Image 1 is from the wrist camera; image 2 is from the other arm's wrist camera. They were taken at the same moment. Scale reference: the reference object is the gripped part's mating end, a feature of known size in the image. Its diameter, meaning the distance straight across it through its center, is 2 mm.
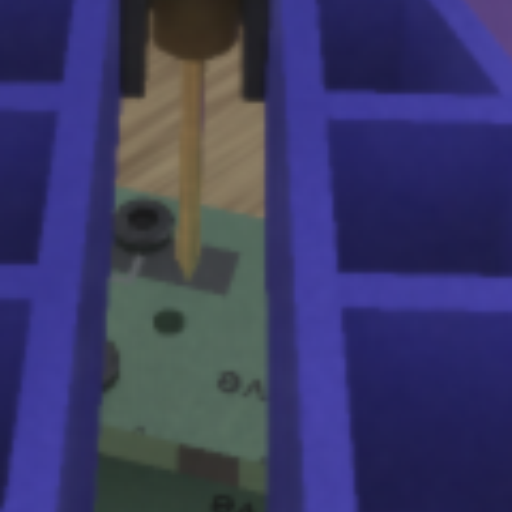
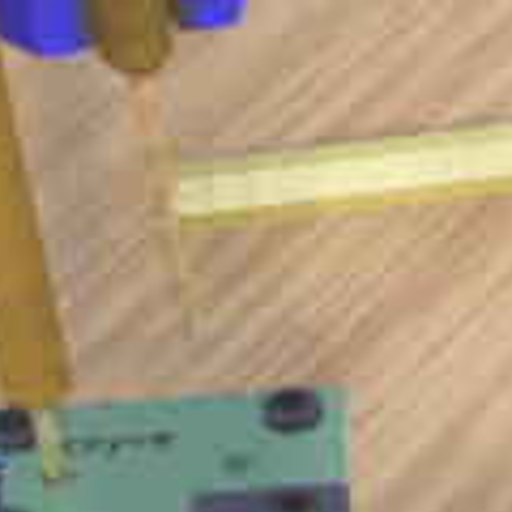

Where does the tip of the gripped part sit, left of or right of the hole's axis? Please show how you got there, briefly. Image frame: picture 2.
Bottom at [190, 343], hole at [236, 463]
Gap along the axis ≈ 12.0 mm
Pushed straight in, it lands at [209, 443]
Its miss has a component of 23.3 px left
Scale that way ≈ 9.6 px/mm
Offset = 23.3 / 9.6 = 2.4 mm
=> Left
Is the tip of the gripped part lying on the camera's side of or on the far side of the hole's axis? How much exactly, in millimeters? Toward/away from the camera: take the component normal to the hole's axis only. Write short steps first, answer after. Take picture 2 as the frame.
Picture 2: bottom at [190, 343], hole at [236, 463]
Picture 1: bottom at [187, 279], hole at [169, 322]
Let g be the gap along the axis, d the offset away from picture 2's camera, and s the offset to the right in picture 2
s ≈ -2.4 mm
In picture 2 it looks 12.4 mm out along the axis: 0.84 g + 0.55 d = 12.4
In picture 1 it looks 3.9 mm out along the axis: 0.63 g - 0.76 d + 0.13 s = 3.9
Solving: g = 11.9 mm, d = 4.3 mm
=> Far side, 4.3 mm
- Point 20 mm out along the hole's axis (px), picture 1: [172, 183]
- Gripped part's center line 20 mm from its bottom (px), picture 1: [192, 127]
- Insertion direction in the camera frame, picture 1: [-0.04, 0.78, 0.62]
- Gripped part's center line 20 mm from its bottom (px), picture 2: [156, 160]
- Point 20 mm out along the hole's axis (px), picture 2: [205, 292]
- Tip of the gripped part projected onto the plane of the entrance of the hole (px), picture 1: [185, 360]
